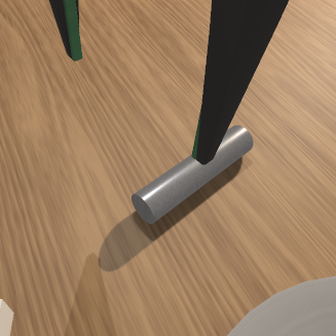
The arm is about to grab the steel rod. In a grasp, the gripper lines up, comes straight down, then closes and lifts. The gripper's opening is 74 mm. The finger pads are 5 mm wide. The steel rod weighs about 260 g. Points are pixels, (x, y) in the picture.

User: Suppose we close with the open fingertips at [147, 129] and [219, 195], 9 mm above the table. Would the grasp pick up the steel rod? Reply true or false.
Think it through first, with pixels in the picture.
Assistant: Way in: clear.
The fingers overlap it by 13 mm from their tips.
Width at the pads: 20 mm
Once gripped, the pads press on it head-on.
Weight: about 260 g
Center of mass: [196, 170], 1 mm horizontally from the middle of where it's gripped
The pads can hold that.
Answer: true
